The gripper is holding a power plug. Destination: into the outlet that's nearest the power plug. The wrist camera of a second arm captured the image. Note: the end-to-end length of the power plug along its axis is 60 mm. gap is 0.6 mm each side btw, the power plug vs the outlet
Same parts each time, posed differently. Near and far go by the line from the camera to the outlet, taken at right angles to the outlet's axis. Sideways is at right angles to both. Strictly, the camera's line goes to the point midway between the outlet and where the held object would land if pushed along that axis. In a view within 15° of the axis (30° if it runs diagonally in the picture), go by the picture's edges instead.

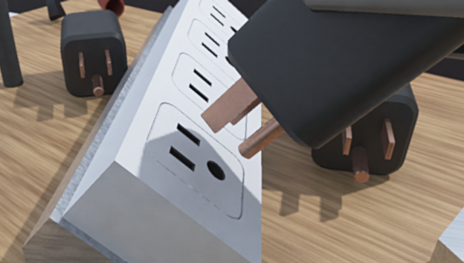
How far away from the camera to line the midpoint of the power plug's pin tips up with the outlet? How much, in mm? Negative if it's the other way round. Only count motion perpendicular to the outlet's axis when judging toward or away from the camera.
-4
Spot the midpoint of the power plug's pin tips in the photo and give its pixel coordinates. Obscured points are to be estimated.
[229, 135]
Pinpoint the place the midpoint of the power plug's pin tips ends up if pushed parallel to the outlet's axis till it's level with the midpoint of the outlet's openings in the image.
[207, 156]
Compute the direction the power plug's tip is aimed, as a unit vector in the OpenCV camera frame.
[-0.62, 0.55, 0.55]

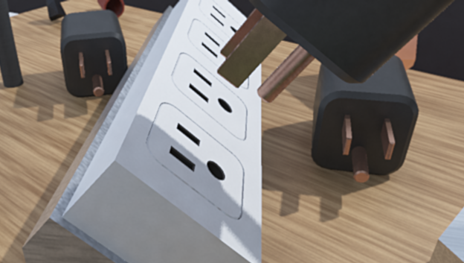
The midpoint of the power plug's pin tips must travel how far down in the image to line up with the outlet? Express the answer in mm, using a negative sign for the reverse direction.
6
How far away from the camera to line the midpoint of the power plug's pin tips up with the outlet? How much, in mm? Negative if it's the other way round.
2
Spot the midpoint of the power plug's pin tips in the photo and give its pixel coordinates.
[244, 82]
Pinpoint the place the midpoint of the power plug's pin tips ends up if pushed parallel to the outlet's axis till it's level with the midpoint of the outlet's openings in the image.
[181, 143]
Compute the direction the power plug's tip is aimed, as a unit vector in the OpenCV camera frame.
[-0.57, 0.62, 0.54]

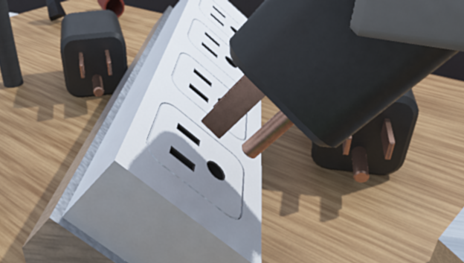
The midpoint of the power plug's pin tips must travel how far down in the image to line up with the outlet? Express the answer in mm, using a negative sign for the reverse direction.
-1
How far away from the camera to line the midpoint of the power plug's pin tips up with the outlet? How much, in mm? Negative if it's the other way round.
4
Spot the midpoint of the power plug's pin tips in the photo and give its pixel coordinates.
[230, 136]
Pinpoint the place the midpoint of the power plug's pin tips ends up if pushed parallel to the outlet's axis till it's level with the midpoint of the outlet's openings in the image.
[198, 165]
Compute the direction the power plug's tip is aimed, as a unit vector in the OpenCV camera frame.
[-0.61, 0.60, 0.52]

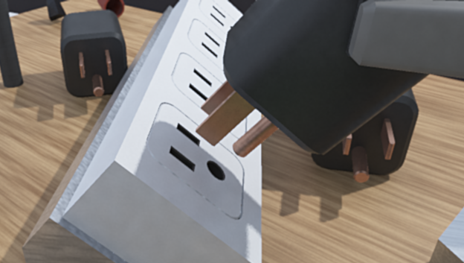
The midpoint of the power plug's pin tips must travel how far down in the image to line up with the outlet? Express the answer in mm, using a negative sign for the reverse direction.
0
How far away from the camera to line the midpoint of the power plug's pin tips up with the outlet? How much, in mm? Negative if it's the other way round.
0
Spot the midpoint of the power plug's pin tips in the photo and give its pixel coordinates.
[221, 138]
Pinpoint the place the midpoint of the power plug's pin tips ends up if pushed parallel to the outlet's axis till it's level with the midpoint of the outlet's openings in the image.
[200, 157]
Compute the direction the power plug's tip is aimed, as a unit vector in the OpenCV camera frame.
[-0.60, 0.58, 0.55]
